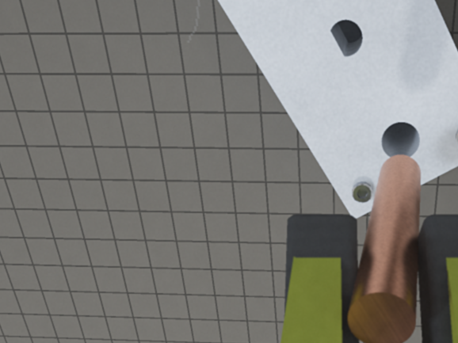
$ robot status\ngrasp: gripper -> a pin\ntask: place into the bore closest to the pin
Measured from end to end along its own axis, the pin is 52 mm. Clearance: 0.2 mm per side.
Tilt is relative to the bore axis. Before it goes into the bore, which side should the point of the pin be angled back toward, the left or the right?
It should be angled back toward the left.
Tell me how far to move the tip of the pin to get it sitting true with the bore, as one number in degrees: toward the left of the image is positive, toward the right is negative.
5°
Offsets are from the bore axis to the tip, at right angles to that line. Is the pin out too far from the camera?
Yes
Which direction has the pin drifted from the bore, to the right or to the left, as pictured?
It has drifted to the left.
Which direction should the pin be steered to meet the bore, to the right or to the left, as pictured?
It should be steered to the right.
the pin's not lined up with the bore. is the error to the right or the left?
to the left
